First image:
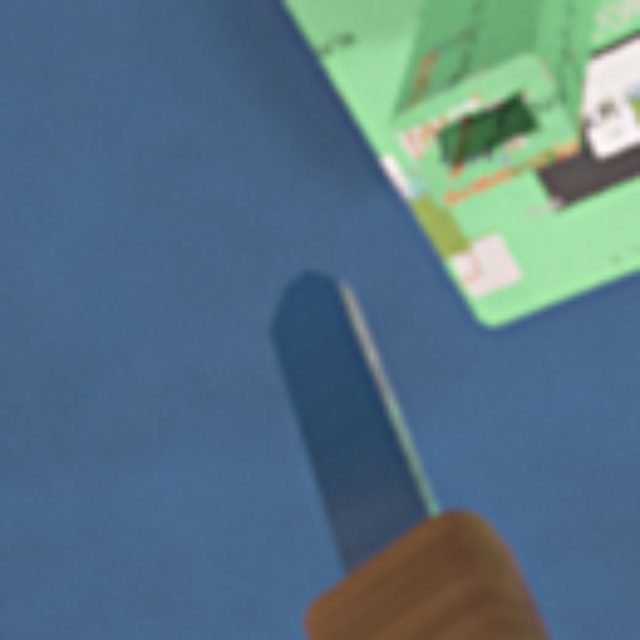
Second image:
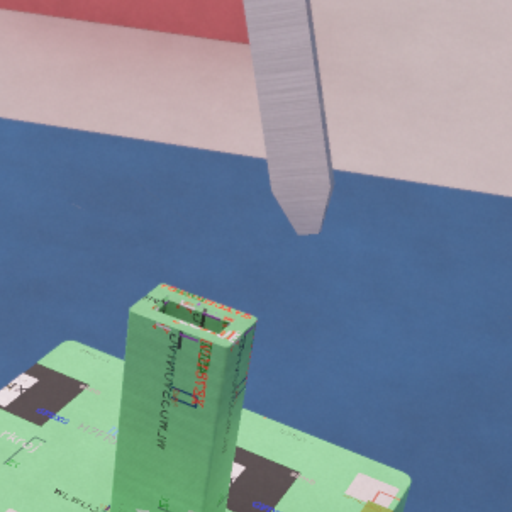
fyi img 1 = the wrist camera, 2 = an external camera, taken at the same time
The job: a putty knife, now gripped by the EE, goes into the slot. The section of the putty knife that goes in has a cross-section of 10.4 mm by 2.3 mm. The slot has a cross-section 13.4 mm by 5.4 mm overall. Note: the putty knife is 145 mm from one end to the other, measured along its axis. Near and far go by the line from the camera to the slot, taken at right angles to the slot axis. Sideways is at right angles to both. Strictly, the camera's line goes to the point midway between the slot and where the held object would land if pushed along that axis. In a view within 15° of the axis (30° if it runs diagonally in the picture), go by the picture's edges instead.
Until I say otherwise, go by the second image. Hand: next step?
Tilt the putty knife's back end 17.1° to the right and 12.5° nearer to the camera, pivoting on its tip. Twist it 4.0° clockwise, as seen from its back end. Shift the putty knife 18.3 mm to the left and 10.6 mm further from the camera. Then push it straight in.

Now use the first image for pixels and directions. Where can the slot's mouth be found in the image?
(484, 134)

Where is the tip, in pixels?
(298, 281)

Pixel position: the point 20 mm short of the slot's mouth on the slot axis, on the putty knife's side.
(467, 215)

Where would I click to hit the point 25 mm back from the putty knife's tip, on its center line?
(336, 387)

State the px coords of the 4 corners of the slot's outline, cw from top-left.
(429, 135), (520, 93), (540, 132), (450, 172)

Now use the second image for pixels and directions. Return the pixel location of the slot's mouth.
(193, 314)

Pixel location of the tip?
(309, 233)

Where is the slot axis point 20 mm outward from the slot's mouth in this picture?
(205, 220)

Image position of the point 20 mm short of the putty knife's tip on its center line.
(292, 116)

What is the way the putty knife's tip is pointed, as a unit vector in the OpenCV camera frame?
[0.18, 0.94, 0.27]

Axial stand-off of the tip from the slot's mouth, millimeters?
25.6 mm

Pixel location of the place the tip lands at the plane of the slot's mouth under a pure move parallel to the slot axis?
(286, 359)

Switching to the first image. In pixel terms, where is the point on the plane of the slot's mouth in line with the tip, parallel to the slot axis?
(334, 174)

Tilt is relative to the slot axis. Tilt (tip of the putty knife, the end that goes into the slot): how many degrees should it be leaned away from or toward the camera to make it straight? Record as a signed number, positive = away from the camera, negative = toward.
-11.8°

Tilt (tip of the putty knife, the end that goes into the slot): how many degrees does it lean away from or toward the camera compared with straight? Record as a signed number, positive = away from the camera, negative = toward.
11.8°
